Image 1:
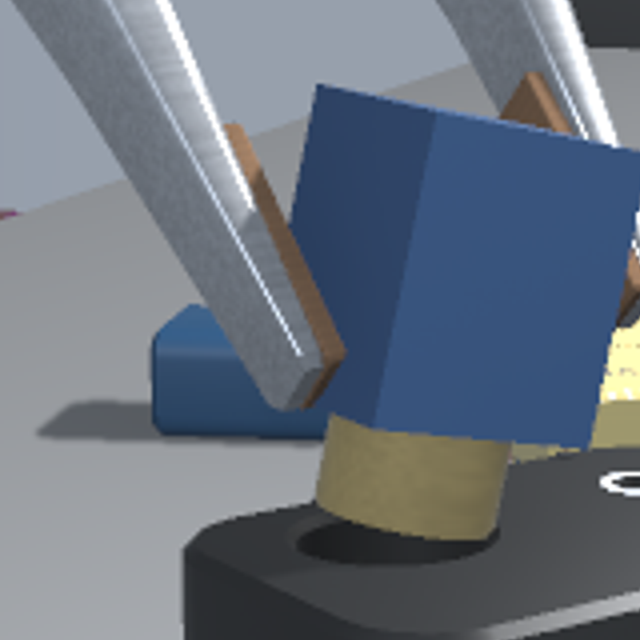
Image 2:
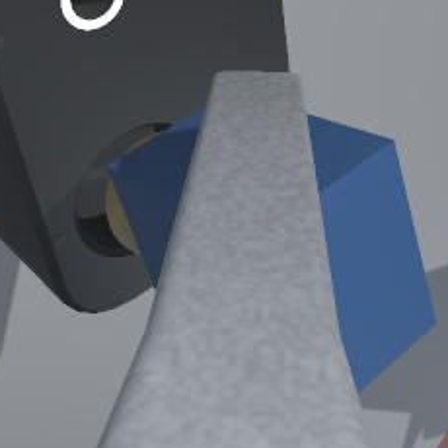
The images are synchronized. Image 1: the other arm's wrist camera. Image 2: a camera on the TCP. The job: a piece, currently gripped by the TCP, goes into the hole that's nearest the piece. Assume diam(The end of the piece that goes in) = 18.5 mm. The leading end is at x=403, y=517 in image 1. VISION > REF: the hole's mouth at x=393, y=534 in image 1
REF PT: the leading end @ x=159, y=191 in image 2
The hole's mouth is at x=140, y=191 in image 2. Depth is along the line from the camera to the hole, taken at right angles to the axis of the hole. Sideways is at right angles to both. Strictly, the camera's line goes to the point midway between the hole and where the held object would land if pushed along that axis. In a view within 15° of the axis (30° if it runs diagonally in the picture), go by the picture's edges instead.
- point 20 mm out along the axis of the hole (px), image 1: x=392, y=341
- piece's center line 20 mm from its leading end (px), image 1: x=442, y=324
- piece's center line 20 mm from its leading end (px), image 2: x=243, y=231
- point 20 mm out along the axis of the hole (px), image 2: x=226, y=259
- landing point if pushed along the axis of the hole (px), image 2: x=151, y=185
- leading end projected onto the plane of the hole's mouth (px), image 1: x=403, y=538
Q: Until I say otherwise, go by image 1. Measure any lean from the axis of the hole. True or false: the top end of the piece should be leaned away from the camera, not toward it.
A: False
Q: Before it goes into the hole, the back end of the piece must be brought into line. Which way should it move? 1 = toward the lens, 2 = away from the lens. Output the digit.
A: 1
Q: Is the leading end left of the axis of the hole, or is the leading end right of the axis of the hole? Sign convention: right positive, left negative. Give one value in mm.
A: 1.0
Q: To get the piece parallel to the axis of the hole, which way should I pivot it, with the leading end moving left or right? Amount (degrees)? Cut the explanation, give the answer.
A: 11.6° right
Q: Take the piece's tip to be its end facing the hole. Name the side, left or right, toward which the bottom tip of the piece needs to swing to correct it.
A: right
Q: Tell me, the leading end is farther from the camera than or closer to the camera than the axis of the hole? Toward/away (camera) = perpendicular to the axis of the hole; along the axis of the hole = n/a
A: closer
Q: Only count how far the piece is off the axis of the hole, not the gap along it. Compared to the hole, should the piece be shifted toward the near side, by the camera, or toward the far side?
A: Toward the far side, 1.5 mm.
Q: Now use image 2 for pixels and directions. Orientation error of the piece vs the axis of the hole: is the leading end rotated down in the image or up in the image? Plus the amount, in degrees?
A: 7.3° down
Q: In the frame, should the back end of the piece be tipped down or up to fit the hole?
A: down
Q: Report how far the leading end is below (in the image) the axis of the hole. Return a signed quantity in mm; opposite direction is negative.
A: -1.6
